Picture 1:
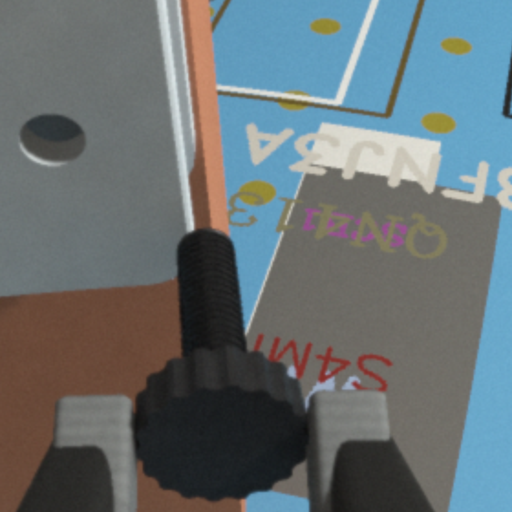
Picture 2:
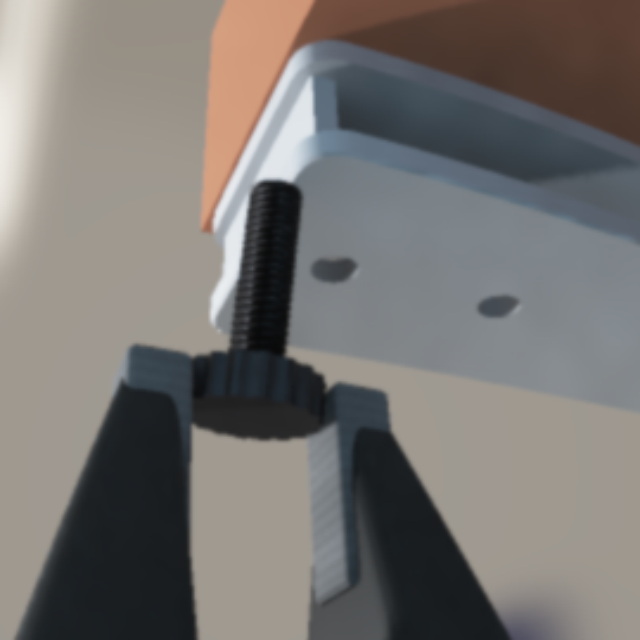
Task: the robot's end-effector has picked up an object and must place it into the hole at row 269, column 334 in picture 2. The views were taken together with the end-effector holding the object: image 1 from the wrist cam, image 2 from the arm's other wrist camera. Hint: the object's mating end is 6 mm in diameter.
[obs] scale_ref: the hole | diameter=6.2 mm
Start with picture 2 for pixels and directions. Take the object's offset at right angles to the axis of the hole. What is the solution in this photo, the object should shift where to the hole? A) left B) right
B
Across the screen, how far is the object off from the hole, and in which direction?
6.6 mm to the left
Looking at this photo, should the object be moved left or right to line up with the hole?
It should be moved right.
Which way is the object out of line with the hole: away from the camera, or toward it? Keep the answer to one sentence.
It is out of line toward the camera.
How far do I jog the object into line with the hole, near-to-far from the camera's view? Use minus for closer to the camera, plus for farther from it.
+18.2 mm
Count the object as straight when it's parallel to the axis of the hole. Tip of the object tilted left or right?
Right
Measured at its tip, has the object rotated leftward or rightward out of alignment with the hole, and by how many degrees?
Rightward, 6°
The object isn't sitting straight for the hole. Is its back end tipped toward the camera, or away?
Away
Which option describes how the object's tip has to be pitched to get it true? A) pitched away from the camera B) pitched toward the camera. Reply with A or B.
A
